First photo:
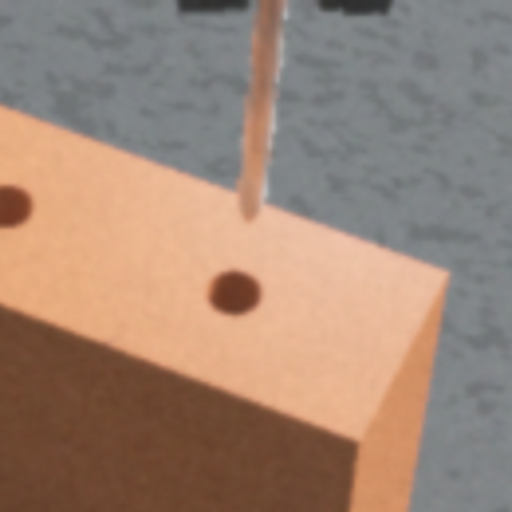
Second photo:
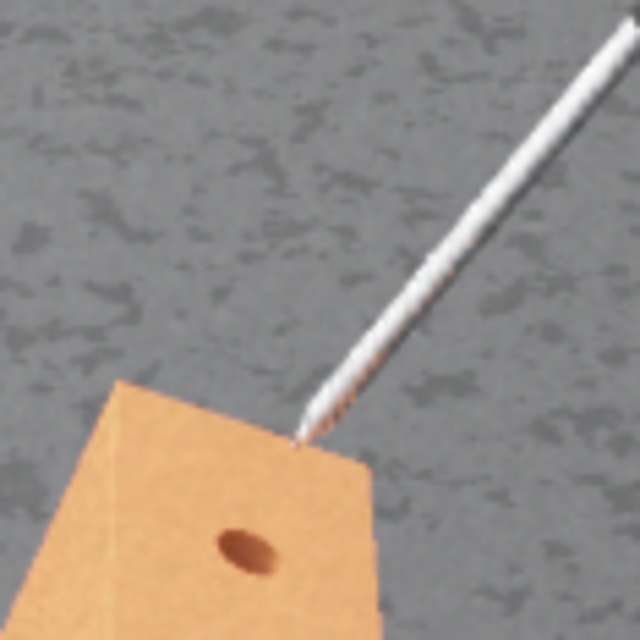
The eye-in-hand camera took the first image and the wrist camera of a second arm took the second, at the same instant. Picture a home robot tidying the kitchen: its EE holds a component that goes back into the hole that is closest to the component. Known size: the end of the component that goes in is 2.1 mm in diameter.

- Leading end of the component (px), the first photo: (248, 222)
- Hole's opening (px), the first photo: (234, 293)
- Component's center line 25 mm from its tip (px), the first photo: (268, 39)
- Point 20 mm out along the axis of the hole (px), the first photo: (243, 93)
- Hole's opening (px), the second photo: (249, 552)
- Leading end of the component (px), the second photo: (293, 449)
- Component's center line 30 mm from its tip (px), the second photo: (596, 83)
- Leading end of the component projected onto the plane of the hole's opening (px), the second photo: (246, 544)
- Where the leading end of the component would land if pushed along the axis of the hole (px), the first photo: (244, 295)
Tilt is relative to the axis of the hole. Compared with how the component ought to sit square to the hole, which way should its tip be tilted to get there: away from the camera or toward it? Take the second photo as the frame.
Away from the camera
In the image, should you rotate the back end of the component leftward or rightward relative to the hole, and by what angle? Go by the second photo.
Leftward, 13°
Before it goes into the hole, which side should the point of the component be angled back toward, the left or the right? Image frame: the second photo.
It should be angled back toward the right.
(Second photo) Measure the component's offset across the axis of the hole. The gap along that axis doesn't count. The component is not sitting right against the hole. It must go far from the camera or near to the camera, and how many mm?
Near to the camera, by 0.8 mm.
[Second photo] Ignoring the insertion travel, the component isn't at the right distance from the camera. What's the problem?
It's too far from the camera.
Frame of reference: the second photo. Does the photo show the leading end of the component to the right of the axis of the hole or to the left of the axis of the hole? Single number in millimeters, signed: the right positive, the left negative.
-0.4
